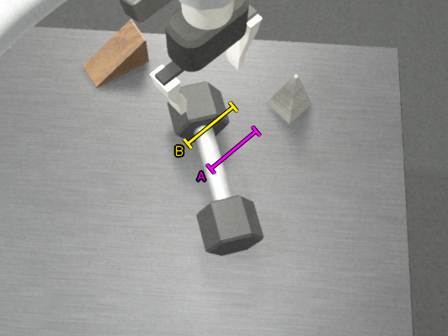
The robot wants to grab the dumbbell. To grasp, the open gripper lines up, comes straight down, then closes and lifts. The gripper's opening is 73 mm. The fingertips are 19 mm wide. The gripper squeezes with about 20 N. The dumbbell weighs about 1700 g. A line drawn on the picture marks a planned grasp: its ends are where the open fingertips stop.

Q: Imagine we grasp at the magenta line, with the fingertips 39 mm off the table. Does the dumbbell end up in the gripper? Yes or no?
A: No
